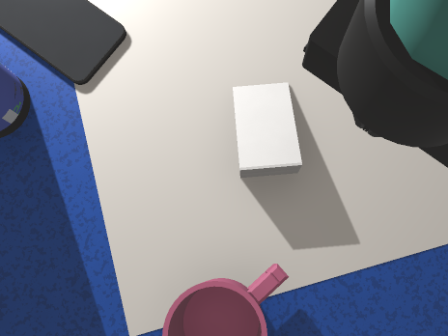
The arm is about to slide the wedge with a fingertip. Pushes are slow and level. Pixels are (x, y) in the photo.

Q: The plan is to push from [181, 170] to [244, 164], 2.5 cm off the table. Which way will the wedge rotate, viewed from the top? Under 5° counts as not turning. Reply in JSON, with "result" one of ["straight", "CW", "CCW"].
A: {"result": "CCW"}
